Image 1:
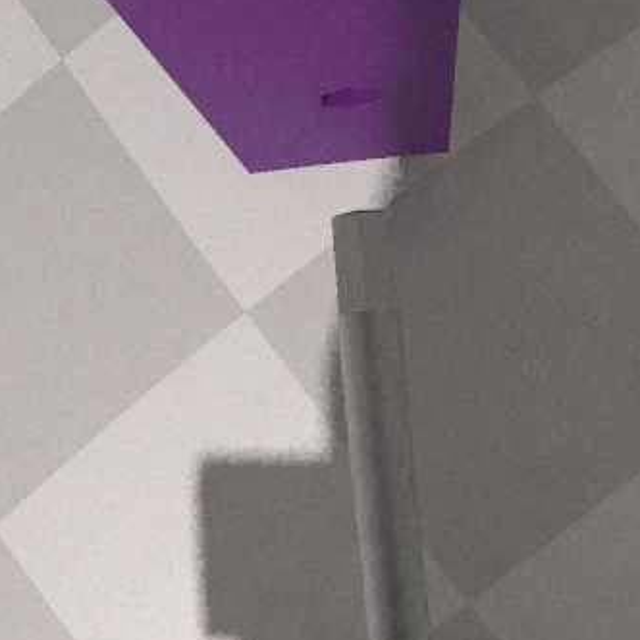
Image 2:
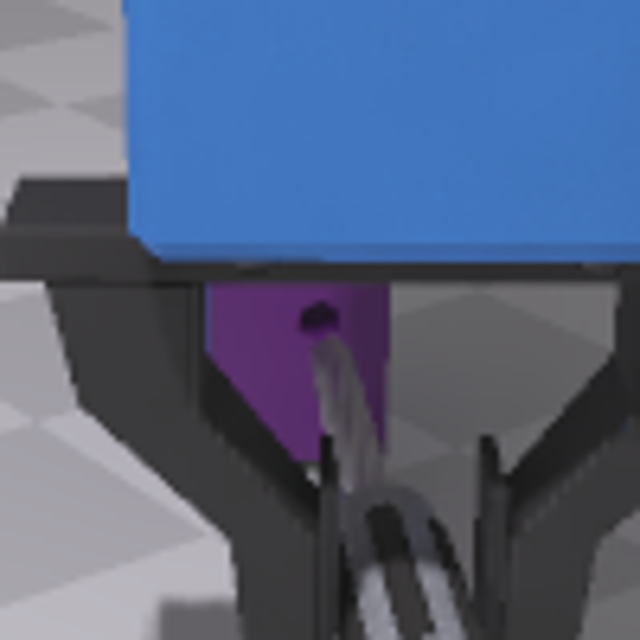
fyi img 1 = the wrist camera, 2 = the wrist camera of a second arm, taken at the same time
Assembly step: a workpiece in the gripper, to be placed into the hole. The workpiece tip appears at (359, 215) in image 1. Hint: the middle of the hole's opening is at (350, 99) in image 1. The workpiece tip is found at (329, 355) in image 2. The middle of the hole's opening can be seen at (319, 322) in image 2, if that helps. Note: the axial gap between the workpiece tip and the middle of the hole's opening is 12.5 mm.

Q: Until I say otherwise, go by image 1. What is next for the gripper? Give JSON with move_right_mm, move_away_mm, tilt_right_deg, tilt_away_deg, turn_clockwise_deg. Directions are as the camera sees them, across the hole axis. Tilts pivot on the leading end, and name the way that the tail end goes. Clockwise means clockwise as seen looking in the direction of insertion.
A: {"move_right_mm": 0.0, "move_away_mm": 0.0, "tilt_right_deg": 0, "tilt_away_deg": 0, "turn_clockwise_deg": 0}
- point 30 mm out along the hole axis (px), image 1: (375, 389)
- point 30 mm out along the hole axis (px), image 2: (343, 405)
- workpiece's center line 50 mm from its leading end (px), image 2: (374, 513)
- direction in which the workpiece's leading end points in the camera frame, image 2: [-0.08, -0.41, 0.91]
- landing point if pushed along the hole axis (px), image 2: (319, 322)
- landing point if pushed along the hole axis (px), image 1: (350, 99)
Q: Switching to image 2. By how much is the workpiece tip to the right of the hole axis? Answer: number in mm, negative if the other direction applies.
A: 0.0
